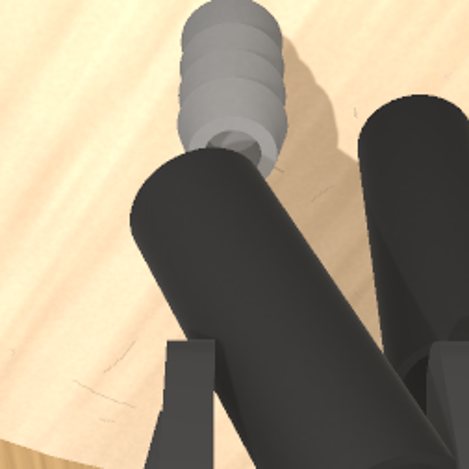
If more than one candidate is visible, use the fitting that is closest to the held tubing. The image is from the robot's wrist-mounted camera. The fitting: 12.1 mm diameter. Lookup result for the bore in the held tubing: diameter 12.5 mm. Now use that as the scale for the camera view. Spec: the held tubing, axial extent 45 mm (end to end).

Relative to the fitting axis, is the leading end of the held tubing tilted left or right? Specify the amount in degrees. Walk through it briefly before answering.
Leading end at (197, 206)
30 mm back along its center line: (313, 398)
If it were straight, that would be at (191, 410)
The difference has a component of 121.7 px right
At about 11.39 px/mm, that's 121.7 / 11.39 = 10.7 mm
Its back end leans asin(10.7 / 30) = 21° that way, so its leading end points left
So: Left, 21°
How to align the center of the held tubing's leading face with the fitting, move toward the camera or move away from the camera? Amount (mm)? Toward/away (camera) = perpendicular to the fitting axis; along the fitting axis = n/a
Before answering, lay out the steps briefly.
Leading end at (197, 206), fitting at (232, 154)
Gap along the axis ≈ 6.2 mm
Pushed straight on, it lands at (197, 172)
Its miss has a component of 18.4 px away from the camera
Scale that way ≈ 7.82 px/mm
Offset = 18.4 / 7.82 = 2.4 mm
So: Toward, 2.4 mm
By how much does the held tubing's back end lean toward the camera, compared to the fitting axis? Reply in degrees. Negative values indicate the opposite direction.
-1
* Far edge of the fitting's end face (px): (232, 190)
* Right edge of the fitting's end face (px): (277, 155)
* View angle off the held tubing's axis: 41°
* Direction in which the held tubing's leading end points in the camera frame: [-0.39, -0.62, 0.68]
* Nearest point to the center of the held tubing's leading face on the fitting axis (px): (233, 188)
